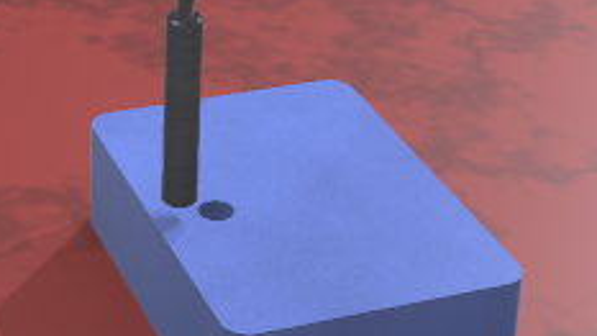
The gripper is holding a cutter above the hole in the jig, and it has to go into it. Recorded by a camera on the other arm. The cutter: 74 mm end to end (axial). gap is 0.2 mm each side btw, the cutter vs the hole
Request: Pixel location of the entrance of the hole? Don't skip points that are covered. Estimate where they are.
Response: (216, 210)
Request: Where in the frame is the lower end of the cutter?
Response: (179, 200)
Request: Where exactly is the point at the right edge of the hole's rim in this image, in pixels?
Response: (235, 211)
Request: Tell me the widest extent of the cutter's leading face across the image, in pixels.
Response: 29
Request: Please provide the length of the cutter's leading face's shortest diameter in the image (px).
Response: 15
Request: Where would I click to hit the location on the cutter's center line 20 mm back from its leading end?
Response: (182, 90)
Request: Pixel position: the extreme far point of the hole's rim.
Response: (216, 200)
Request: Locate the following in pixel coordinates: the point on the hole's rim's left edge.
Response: (197, 209)
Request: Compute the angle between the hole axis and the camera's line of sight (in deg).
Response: 59
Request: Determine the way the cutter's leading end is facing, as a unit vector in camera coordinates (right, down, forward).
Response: [-0.03, 0.93, 0.37]
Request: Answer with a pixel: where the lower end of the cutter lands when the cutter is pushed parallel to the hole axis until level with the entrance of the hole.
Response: (178, 212)
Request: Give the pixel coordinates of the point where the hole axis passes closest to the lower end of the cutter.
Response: (216, 198)
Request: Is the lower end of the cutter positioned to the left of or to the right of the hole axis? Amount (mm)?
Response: 6.0 mm left
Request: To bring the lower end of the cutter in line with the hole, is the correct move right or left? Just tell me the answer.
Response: Right
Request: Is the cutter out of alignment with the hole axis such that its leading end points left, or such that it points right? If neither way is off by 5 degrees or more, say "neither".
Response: neither
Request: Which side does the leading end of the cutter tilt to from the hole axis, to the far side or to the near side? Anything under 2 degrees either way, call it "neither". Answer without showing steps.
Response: neither
